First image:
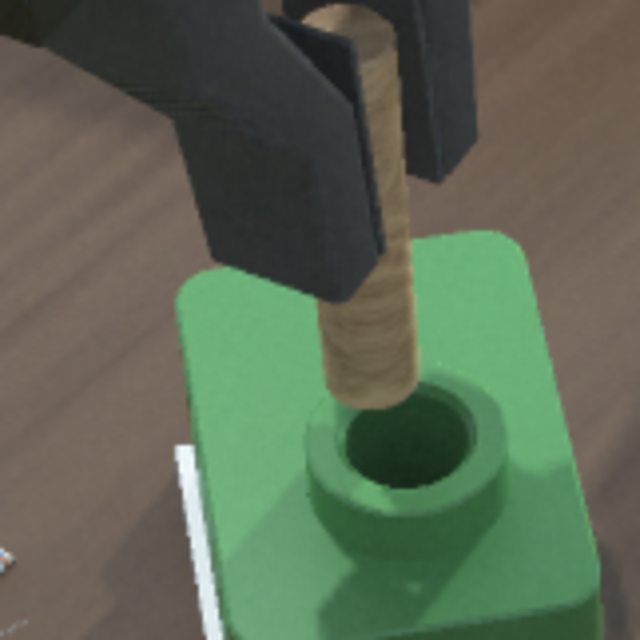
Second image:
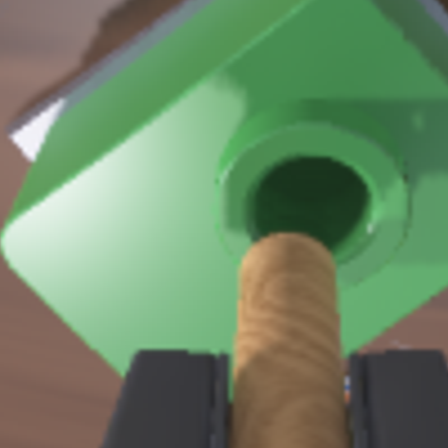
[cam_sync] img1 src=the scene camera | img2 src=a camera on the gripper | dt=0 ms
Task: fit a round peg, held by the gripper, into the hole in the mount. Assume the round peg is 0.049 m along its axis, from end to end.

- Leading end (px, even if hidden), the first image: (372, 377)
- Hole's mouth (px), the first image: (406, 435)
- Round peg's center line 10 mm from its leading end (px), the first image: (366, 312)
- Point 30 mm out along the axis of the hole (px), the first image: (392, 240)
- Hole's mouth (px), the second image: (312, 212)
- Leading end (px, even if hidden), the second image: (288, 271)
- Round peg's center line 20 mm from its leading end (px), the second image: (288, 369)
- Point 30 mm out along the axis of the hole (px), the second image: (321, 354)
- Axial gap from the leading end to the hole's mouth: 3 mm
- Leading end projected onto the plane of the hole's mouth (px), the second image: (287, 256)
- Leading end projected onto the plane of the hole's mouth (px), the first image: (373, 398)

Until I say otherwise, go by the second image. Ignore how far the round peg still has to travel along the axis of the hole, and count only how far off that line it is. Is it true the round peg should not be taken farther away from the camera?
Yes

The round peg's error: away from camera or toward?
Away from the camera.

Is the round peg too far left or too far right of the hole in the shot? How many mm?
Left, 3 mm

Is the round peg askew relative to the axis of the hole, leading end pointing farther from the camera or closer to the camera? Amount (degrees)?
1° closer
